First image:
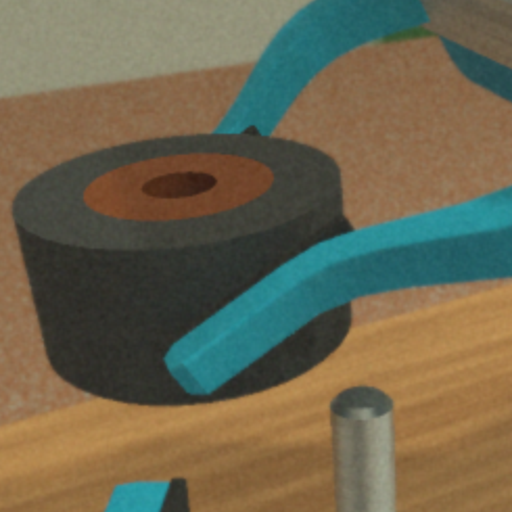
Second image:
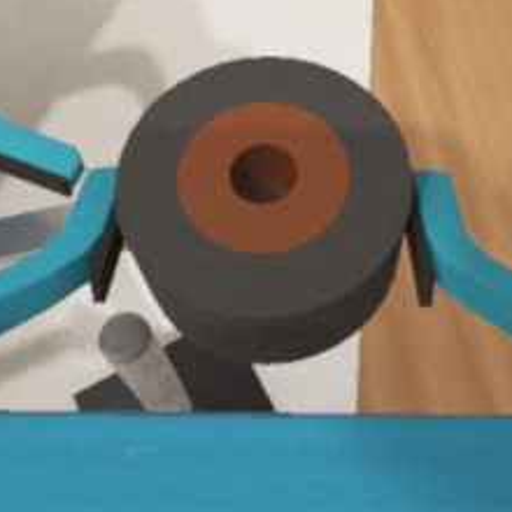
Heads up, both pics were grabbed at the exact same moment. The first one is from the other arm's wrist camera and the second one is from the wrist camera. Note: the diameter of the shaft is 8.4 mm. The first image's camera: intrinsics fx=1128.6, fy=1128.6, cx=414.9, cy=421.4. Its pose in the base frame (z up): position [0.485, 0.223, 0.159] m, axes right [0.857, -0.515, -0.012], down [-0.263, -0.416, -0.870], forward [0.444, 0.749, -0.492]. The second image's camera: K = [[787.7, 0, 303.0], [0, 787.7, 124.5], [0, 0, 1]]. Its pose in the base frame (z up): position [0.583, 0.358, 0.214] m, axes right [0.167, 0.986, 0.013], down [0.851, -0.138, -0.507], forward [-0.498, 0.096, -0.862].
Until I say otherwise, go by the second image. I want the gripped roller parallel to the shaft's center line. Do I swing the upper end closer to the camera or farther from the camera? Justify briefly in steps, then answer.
Leading end at [271, 237]
20 mm back along its center line: [264, 179]
If it were straight, that would be at [268, 184]
The difference has a component of 6.4 px farther from the camera
At about 6.25 px/mm, that's 6.4 / 6.25 = 1.0 mm
Its upper end leans asin(1.0 / 20) = 3° that way, so its leading end points closer to the camera
Answer: closer
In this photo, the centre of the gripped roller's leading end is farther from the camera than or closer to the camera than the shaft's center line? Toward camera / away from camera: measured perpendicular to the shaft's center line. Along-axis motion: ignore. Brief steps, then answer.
The second image: leading end at [271, 237], shaft at [123, 335]
The first image: leading end at [202, 331], shaft at [361, 397]
Let g be the gap along the axis, d the offset away from the second image's camera, and s the offset to the right in the second image
s ≈ 27.0 mm
In the second image it looks -0.8 mm out along the axis: 0.33 g + 0.9 d - 0.29 s = -0.8
In the first image it looks 10.2 mm out along the axis: 0.88 g - 0.29 d + 0.37 s = 10.2
Solving: g = 2.5 mm, d = 6.9 mm
Answer: farther
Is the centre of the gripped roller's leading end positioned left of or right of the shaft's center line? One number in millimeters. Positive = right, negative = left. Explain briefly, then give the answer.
Leading end at [271, 237], shaft at [123, 335]
Gap along the axis ≈ 2.5 mm
Pushed straight on, it lands at [271, 243]
Its miss has a component of 168.1 px right
Scale that way ≈ 6.22 px/mm
Offset = 168.1 / 6.22 = 27.0 mm
Answer: 27.0
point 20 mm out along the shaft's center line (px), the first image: [355, 252]
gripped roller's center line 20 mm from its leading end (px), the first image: [181, 196]
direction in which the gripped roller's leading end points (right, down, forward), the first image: [0.04, 0.85, 0.53]
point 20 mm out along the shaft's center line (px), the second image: [97, 295]
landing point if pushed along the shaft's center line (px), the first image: [204, 346]
